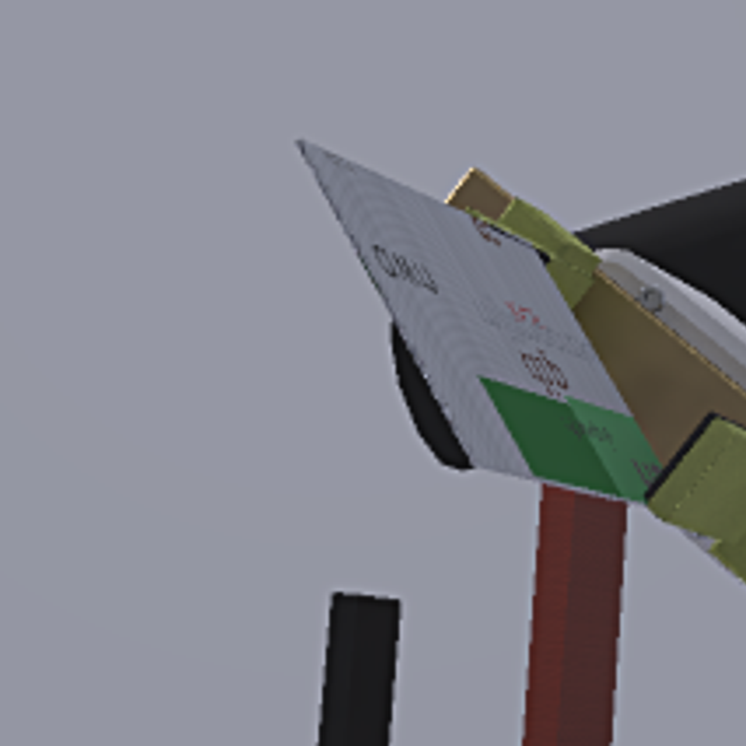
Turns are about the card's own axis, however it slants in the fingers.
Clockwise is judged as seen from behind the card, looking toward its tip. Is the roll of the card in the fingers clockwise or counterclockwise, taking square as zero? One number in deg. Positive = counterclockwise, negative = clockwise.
19
